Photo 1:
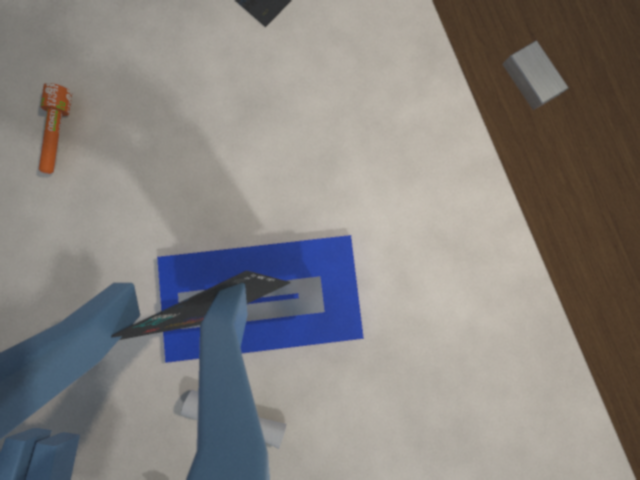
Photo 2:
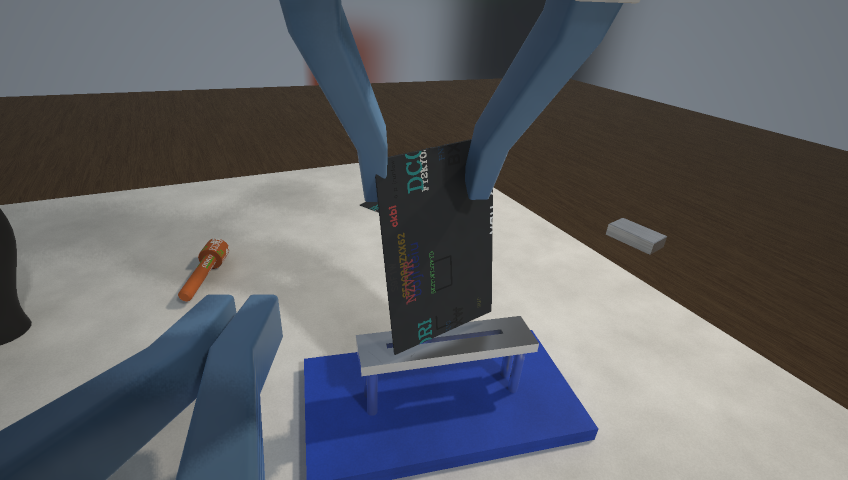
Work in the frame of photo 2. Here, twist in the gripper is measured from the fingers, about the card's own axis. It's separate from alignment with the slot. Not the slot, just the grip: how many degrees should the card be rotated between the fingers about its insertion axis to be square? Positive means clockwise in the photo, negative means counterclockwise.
25°
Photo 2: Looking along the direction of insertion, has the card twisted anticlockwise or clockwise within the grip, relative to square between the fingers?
anticlockwise
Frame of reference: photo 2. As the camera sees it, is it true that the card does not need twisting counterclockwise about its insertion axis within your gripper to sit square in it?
Yes
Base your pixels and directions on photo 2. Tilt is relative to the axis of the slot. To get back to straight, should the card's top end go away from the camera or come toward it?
Toward
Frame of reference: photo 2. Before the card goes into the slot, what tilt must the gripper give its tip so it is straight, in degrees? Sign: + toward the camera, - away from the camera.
-3°
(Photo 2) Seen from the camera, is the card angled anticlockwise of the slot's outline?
Yes
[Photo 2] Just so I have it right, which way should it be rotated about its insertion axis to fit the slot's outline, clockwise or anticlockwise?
Clockwise
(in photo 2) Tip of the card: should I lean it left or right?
Left.
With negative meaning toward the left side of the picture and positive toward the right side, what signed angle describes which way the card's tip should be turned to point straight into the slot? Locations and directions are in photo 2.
-7°
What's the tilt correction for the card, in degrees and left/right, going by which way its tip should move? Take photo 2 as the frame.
7° left
